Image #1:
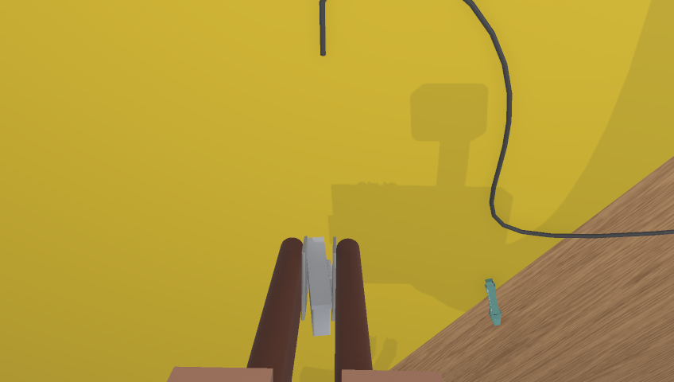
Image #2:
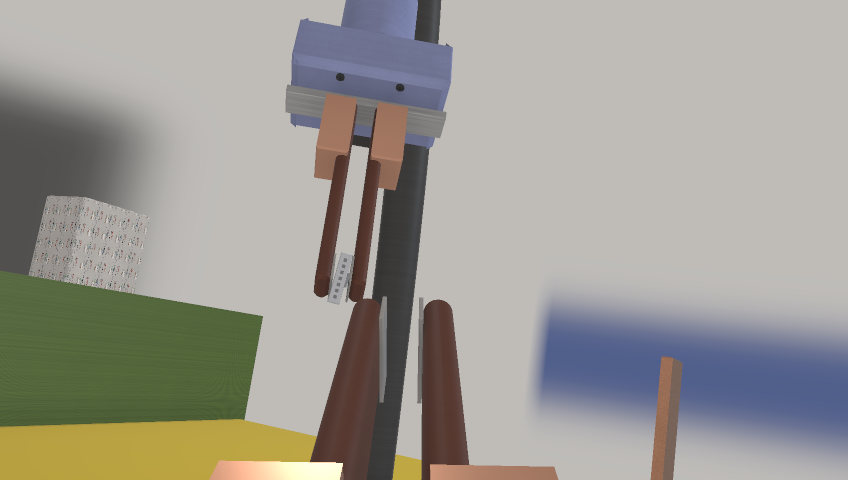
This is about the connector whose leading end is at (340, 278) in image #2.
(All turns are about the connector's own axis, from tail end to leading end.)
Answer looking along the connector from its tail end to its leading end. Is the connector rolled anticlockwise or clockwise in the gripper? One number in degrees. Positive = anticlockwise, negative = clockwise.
7

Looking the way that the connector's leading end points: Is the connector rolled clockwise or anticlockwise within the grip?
Anticlockwise

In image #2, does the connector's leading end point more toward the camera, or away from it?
Toward
